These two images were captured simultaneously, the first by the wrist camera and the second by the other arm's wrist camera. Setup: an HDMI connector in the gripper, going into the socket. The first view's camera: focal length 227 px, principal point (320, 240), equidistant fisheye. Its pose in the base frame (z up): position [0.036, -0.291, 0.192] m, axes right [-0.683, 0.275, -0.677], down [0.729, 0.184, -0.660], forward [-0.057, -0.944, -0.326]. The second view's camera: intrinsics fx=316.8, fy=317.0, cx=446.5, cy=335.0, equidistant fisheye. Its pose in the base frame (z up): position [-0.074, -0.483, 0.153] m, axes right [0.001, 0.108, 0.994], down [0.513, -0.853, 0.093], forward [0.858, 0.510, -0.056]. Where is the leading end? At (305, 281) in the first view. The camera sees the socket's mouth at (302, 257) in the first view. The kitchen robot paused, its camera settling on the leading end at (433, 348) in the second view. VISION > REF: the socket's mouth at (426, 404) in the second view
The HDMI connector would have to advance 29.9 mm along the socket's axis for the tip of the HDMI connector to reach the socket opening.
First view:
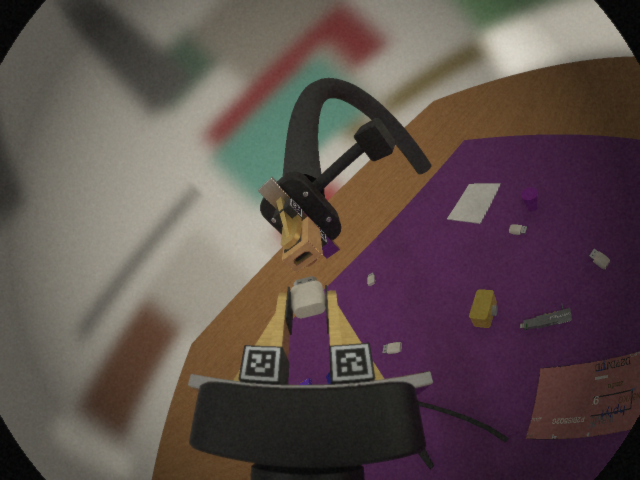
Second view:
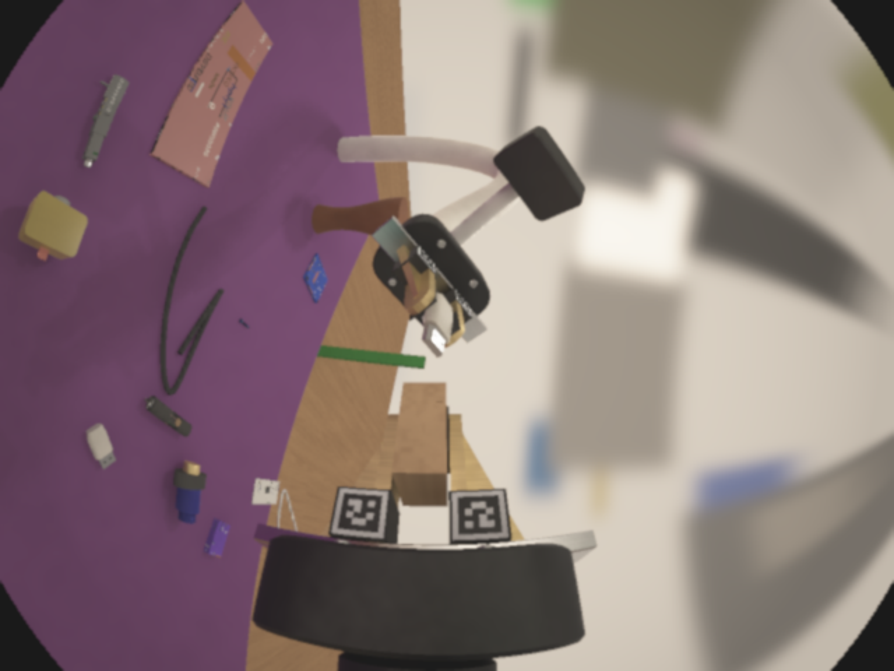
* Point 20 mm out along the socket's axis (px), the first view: (301, 276)
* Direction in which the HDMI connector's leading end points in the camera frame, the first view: [-0.13, -0.31, 0.94]
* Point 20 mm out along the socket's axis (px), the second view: (428, 370)
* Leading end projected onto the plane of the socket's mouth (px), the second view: (431, 396)
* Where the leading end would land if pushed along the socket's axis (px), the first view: (305, 252)
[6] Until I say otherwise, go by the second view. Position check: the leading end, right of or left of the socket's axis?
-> Right
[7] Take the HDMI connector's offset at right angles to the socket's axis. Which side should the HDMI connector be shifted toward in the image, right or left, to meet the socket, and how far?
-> Left, 2 mm
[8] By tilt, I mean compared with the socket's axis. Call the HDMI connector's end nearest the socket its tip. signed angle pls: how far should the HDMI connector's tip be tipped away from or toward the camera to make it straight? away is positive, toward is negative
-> -12.6°
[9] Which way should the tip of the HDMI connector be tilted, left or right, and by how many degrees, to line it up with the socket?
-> Right, 6.2 degrees
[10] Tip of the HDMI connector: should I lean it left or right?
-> Right.
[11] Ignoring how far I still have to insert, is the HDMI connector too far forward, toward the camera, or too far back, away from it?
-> It's too far forward.
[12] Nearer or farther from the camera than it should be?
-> nearer
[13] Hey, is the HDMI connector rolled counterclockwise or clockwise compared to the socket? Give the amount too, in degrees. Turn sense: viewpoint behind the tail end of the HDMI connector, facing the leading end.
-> Clockwise, 27.5°
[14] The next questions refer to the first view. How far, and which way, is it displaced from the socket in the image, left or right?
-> 2 mm right
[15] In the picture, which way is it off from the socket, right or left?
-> right
